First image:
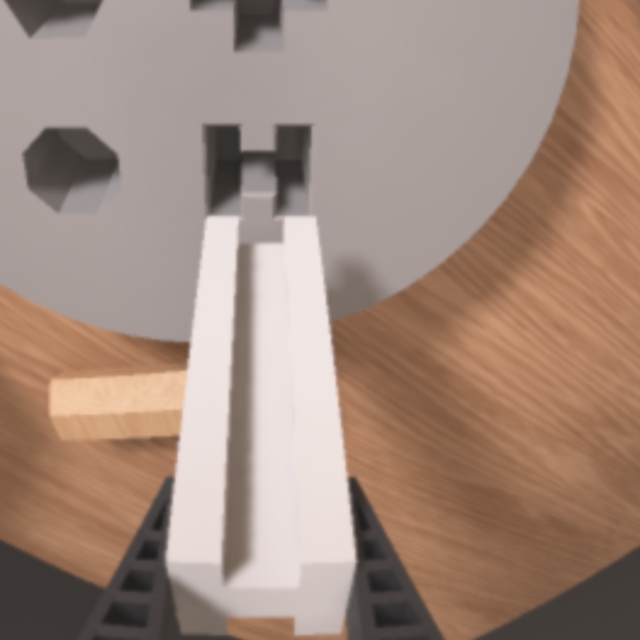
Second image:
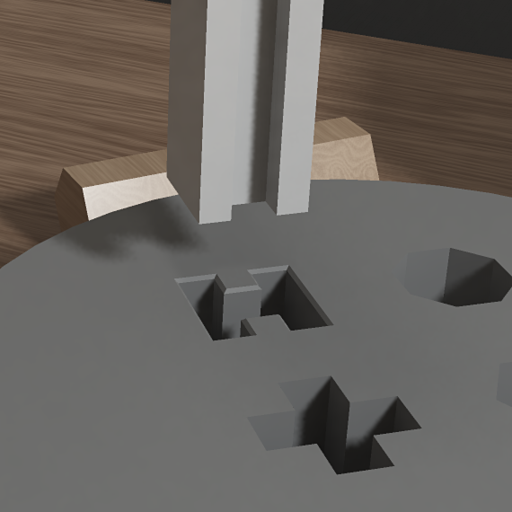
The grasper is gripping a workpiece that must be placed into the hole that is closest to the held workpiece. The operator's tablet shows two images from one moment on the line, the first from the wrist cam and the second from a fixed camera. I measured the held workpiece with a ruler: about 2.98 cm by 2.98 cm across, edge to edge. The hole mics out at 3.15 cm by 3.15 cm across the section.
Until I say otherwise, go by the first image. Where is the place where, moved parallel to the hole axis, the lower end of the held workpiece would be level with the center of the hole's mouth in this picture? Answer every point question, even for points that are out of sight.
(261, 215)

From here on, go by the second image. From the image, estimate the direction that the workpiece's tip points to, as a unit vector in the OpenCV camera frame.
[0.01, 0.88, 0.47]

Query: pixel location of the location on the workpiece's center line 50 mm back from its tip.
(244, 16)

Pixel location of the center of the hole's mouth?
(251, 301)

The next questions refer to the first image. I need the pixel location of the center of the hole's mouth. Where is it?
(258, 174)

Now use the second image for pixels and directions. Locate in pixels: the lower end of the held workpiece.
(235, 193)

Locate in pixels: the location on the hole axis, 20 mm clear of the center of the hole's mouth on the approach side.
(255, 235)

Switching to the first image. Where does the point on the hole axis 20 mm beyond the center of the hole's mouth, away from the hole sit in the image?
(258, 207)

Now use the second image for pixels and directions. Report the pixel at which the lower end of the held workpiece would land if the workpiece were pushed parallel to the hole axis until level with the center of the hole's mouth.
(231, 275)

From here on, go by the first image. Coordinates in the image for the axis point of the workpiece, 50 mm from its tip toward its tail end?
(261, 387)

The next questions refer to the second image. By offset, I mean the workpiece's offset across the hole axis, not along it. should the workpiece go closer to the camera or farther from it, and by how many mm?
closer to the camera, 13.8 mm

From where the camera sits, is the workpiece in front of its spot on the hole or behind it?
behind

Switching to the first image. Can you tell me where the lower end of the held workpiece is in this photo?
(261, 261)

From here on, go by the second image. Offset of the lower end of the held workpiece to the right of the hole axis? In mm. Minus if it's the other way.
-6.0

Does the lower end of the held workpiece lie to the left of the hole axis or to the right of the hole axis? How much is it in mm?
Left, 6.0 mm

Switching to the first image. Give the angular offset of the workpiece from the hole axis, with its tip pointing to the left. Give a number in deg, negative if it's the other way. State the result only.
0
